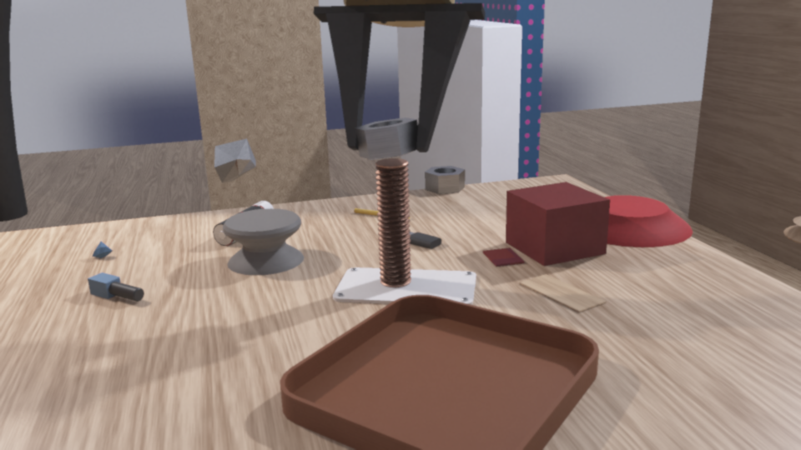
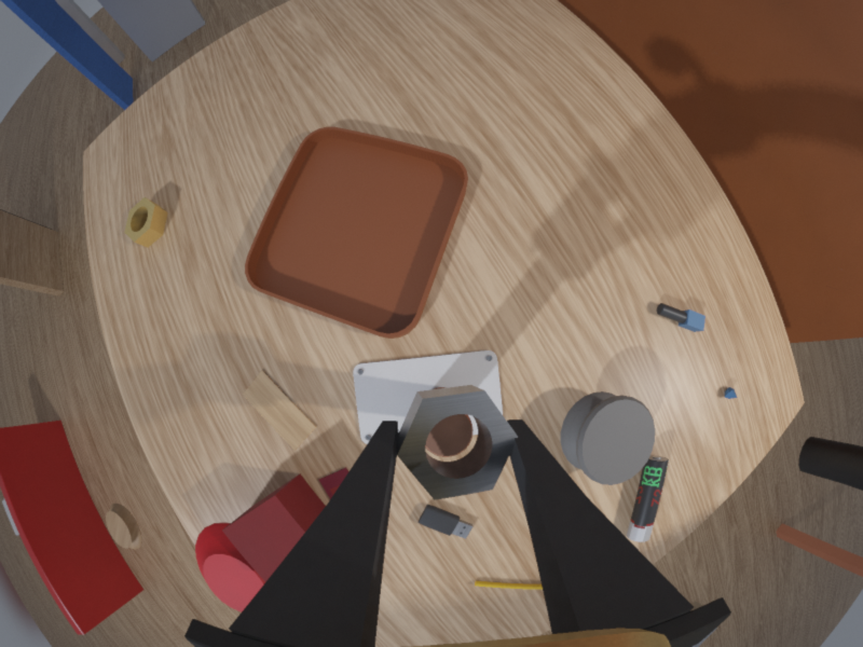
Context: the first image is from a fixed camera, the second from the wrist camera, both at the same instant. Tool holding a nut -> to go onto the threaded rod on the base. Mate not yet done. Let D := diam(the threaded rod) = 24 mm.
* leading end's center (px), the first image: (390, 152)
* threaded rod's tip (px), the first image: (391, 161)
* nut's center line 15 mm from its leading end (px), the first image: (386, 131)
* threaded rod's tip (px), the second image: (446, 432)
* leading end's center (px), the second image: (449, 433)
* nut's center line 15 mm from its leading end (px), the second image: (456, 443)
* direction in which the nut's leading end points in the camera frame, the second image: [-0.14, 0.06, 0.99]
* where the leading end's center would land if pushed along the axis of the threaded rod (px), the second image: (448, 430)
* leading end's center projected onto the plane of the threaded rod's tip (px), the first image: (390, 162)
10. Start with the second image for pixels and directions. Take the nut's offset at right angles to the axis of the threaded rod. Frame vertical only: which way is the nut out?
Toward the top
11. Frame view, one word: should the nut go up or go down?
down
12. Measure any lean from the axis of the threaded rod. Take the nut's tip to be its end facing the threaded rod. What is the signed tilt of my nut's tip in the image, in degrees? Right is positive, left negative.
-8.1°
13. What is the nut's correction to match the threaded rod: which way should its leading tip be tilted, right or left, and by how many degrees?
Right, 8.1 degrees
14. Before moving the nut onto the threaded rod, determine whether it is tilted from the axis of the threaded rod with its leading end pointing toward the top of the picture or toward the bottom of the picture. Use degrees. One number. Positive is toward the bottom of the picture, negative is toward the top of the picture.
-1.4
